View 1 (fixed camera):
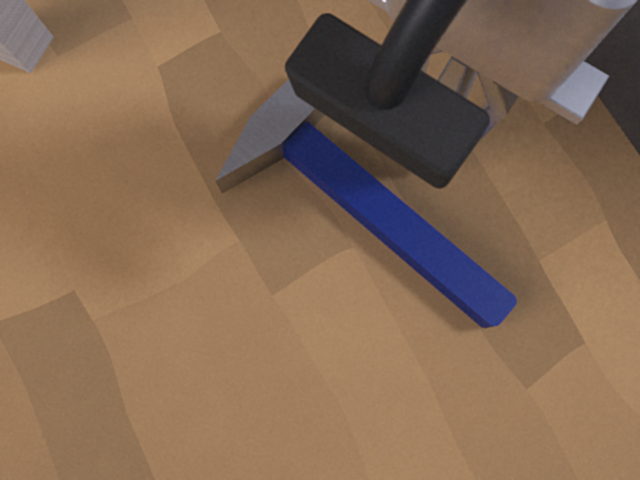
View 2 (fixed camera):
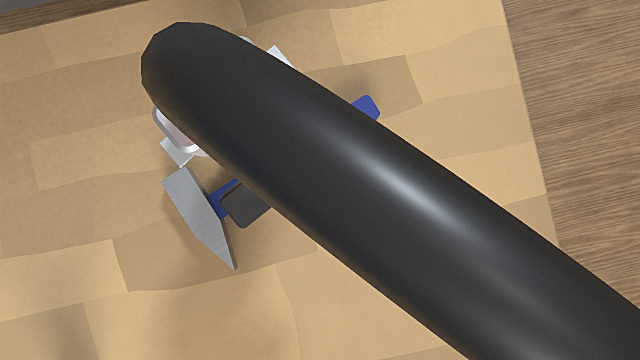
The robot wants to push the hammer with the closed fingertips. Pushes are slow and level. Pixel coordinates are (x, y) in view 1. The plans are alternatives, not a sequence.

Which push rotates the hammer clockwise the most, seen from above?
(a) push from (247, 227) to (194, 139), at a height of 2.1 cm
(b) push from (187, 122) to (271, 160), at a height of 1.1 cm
(a)

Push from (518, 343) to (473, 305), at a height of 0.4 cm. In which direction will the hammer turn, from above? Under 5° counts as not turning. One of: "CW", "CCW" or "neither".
neither
